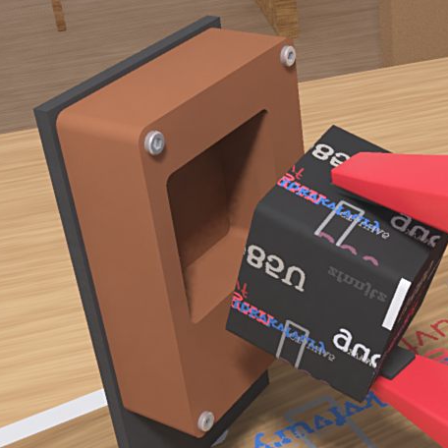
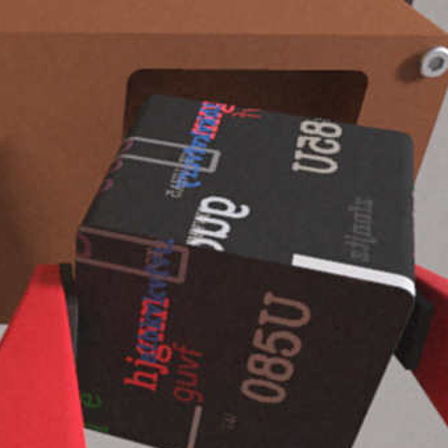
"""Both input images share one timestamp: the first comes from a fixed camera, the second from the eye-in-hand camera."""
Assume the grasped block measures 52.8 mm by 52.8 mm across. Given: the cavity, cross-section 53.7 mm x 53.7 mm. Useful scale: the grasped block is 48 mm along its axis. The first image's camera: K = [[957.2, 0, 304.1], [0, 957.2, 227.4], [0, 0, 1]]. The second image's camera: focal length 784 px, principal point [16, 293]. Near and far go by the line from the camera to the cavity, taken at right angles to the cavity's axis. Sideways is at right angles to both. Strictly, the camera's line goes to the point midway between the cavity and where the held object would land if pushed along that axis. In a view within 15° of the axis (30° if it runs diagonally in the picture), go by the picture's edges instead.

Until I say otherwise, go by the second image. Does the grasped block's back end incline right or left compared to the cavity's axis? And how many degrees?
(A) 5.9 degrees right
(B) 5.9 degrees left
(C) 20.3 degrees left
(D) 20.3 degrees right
C
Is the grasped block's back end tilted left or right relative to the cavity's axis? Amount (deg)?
20.3 degrees left
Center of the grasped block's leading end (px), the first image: [280, 226]
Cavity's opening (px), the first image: [230, 215]
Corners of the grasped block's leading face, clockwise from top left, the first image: [335, 121], [299, 243], [223, 333], [255, 205]
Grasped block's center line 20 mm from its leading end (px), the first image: [336, 255]
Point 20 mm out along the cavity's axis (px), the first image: [282, 228]
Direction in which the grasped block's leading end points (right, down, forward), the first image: [-0.87, -0.44, 0.21]
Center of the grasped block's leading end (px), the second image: [250, 219]
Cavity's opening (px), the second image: [229, 178]
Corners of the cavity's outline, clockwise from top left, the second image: [128, 68], [372, 70], [315, 271], [109, 269]
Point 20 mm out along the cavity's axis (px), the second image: [249, 221]
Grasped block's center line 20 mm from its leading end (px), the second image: [236, 275]
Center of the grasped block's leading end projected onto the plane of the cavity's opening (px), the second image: [231, 178]
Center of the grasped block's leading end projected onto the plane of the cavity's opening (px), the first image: [230, 214]
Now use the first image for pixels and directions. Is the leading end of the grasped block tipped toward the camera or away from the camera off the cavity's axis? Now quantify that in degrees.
16.9 degrees toward
